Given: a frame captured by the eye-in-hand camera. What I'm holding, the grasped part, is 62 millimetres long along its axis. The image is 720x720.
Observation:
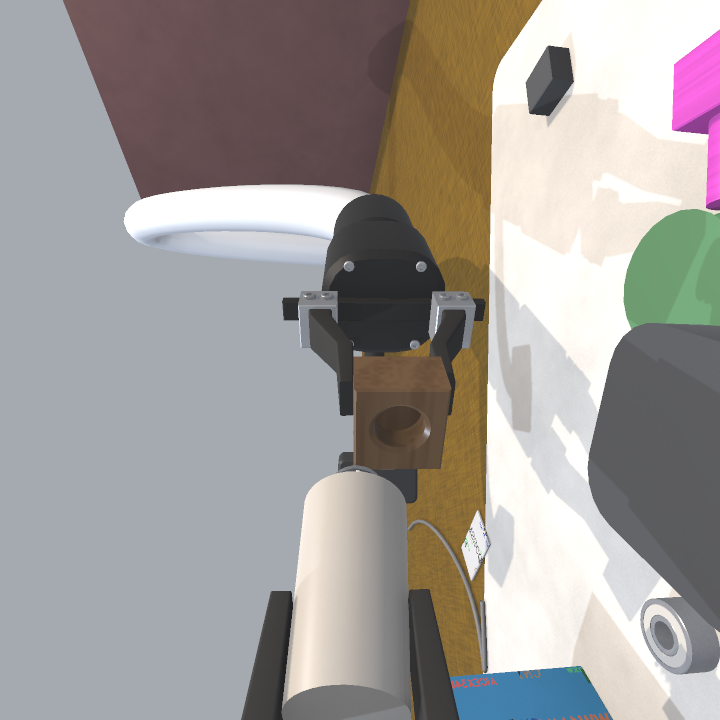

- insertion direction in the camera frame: [-0.02, -0.52, 0.86]
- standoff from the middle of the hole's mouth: 14.7 mm
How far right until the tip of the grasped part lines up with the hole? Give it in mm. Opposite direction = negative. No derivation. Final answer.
14.9
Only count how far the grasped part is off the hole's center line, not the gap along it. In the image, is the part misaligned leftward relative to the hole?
Yes
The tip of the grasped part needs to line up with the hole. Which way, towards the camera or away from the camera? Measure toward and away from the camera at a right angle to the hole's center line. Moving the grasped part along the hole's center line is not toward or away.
towards
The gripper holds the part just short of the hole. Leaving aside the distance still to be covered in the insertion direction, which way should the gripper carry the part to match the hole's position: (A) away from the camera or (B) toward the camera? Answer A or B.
B
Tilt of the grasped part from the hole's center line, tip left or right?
right
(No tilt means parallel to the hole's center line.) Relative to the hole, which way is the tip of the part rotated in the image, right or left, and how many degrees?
Right, 2 degrees
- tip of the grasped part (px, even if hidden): (356, 483)
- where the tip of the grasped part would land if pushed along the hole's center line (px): (356, 451)
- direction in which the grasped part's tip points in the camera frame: [0.02, -0.52, 0.86]
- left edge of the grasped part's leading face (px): (333, 483)
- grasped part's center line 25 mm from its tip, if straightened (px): (357, 552)
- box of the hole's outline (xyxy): [373, 408, 425, 449]
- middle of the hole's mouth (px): (399, 430)
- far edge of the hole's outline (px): (400, 449)
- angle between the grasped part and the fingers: 2 degrees
